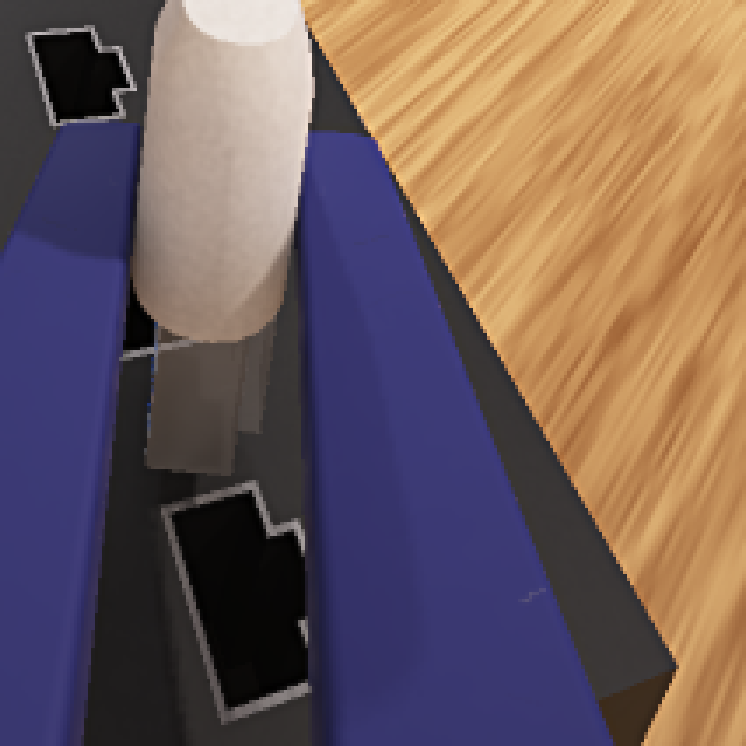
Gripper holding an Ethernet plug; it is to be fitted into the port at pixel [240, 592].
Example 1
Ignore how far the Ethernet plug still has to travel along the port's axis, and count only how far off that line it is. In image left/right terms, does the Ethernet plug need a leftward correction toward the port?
No
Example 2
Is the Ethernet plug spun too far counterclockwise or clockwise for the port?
Clockwise
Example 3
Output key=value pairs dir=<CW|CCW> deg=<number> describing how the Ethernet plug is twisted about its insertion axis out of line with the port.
dir=CW deg=23
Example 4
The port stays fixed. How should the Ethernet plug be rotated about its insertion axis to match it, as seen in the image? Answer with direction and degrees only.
counterclockwise 23 degrees
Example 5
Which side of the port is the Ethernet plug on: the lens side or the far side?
the far side
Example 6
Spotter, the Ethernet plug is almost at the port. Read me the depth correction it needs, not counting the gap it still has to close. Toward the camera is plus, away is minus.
+9 mm
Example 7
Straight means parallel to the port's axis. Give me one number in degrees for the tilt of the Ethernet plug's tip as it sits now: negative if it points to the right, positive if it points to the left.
-6°
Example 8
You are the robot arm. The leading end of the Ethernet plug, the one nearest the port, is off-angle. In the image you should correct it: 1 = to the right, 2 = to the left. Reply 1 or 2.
2
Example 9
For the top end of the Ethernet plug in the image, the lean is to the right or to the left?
left
